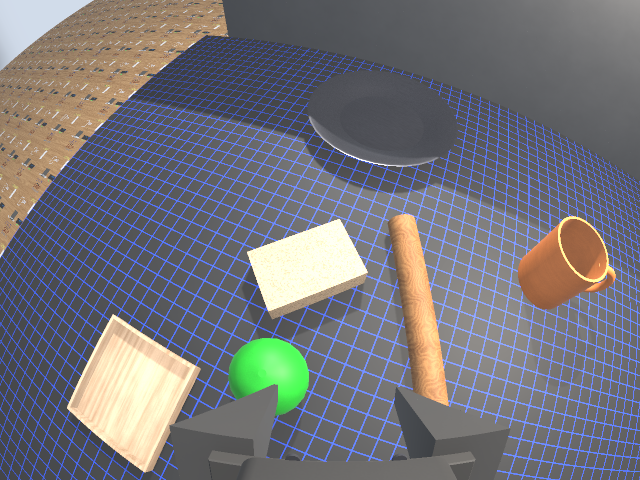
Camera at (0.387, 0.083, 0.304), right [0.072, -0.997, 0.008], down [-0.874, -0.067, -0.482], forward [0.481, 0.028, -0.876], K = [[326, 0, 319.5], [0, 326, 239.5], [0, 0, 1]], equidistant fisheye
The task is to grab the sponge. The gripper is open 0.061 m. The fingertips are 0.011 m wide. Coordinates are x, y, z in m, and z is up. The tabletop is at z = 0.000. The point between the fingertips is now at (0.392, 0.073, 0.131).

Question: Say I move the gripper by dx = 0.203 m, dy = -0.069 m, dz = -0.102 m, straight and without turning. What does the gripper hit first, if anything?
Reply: Nothing

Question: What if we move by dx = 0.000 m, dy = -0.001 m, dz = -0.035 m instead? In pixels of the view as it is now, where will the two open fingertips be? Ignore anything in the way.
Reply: (286, 394) and (384, 396)

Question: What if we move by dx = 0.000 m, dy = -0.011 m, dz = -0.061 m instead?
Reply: (304, 396) and (391, 397)

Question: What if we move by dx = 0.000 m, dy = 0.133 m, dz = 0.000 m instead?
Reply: (77, 349) and (154, 367)

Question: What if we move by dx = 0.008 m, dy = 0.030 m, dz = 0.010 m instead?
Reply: (219, 367) and (339, 376)

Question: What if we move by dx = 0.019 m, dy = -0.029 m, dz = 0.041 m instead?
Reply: (342, 348) and (479, 345)

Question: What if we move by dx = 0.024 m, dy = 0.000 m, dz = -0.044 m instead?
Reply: (289, 359) and (380, 362)

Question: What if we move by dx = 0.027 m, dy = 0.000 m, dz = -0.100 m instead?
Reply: (295, 365) and (368, 367)

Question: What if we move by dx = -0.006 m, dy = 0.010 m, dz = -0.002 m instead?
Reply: (258, 400) and (374, 404)
